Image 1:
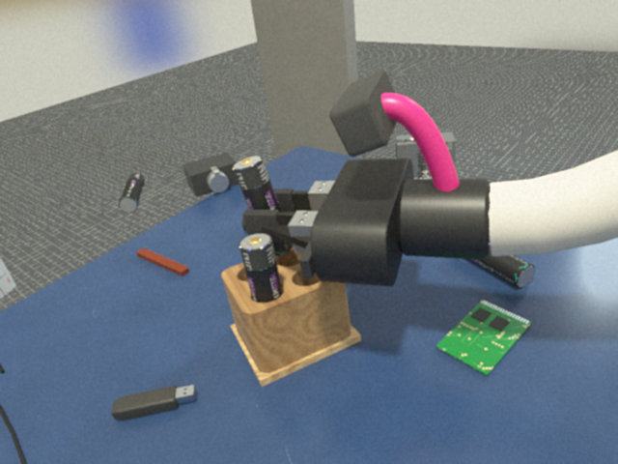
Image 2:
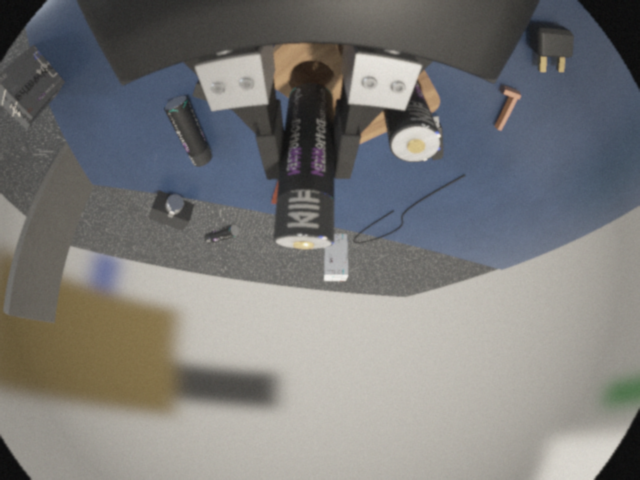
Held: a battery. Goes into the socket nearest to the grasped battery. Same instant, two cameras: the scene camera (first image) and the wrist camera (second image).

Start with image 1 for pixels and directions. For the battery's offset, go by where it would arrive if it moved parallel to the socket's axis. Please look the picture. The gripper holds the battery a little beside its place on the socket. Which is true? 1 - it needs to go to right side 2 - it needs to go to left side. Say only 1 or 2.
1
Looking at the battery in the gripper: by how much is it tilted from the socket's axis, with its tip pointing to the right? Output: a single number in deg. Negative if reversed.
+9
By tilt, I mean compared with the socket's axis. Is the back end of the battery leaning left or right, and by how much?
Left, 9°
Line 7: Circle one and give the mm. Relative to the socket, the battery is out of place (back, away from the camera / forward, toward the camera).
Back, away from the camera, 3 mm
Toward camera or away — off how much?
3 mm away from the camera.
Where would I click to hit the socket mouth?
[290, 257]
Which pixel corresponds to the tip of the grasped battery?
[280, 248]
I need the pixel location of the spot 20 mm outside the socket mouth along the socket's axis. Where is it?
[285, 234]
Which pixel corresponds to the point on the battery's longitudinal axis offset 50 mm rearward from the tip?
[257, 188]
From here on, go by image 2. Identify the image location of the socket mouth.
[312, 80]
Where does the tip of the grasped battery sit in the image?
[311, 98]
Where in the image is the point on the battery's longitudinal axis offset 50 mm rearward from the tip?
[306, 190]
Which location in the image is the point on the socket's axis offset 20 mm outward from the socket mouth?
[308, 101]
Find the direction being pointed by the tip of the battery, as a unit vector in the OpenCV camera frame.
[0.03, -0.98, 0.18]
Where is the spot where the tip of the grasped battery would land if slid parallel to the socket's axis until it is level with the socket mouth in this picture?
[312, 90]
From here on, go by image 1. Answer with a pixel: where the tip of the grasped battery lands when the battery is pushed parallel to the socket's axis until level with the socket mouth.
[282, 257]
